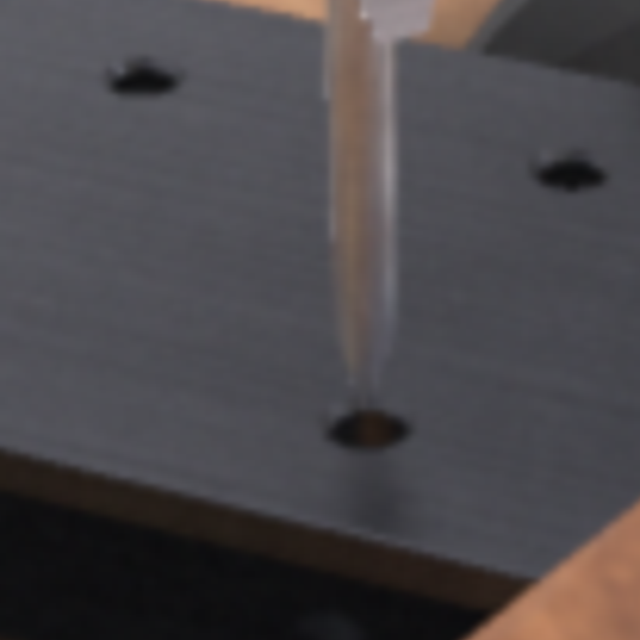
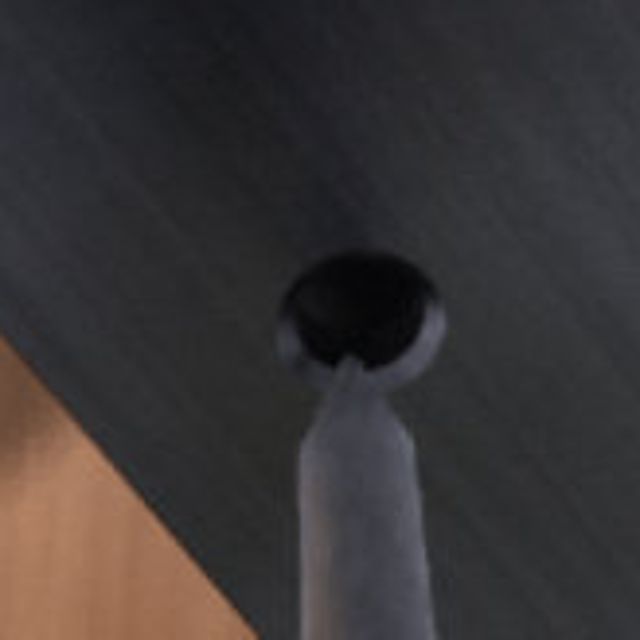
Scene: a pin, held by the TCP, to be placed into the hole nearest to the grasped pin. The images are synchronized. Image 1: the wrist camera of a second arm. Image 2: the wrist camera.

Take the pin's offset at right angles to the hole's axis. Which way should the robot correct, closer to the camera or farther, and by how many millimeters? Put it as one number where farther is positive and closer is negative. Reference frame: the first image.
+1 mm
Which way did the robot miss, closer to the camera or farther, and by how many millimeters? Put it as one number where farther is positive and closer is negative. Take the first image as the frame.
-1 mm
